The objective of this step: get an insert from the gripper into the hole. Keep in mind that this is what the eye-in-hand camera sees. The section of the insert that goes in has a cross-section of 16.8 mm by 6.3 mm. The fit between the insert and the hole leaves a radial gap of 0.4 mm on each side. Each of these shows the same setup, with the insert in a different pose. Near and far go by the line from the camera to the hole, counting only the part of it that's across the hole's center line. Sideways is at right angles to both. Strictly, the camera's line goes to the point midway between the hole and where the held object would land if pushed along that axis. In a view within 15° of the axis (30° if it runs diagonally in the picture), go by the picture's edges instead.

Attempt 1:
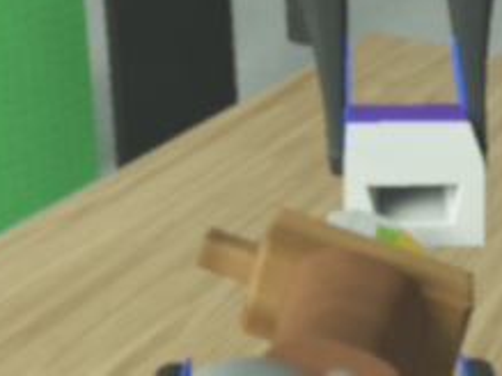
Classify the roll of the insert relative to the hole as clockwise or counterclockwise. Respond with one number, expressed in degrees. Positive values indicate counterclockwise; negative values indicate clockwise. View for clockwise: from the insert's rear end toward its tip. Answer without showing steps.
-17

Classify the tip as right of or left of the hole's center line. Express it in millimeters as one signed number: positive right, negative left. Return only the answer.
-8

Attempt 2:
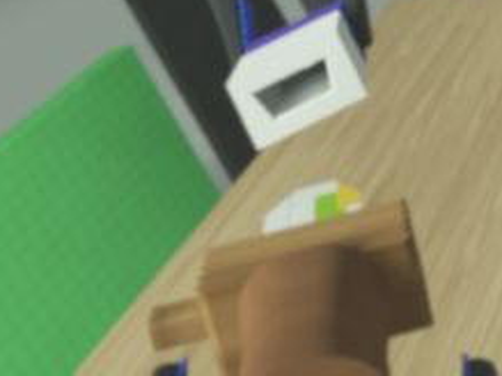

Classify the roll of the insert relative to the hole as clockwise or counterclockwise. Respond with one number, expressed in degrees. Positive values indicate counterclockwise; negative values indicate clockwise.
-13

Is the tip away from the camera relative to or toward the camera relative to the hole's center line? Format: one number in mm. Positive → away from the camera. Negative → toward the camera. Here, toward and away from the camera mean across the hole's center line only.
+8

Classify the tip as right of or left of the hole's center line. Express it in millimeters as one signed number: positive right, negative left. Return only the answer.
+8

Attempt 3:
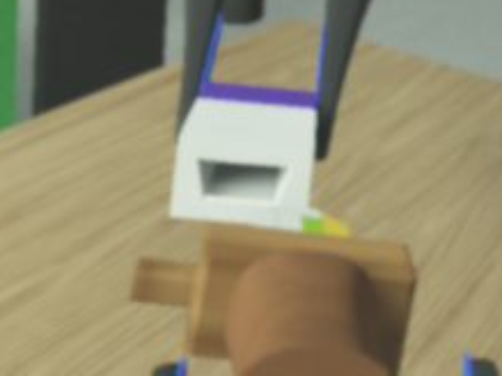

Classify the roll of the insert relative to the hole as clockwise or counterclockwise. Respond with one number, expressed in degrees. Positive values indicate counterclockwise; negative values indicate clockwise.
-4

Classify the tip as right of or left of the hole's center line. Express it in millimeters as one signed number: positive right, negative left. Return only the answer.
+11

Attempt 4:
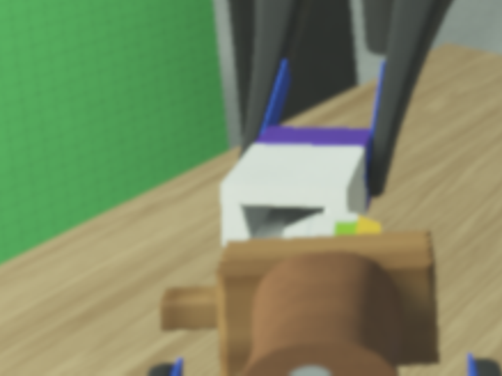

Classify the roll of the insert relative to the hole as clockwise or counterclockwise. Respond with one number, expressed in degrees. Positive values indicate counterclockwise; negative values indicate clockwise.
+1

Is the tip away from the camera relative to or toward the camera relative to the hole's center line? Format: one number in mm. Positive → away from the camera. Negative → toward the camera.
-15

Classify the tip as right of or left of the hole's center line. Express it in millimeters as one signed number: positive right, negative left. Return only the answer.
+9
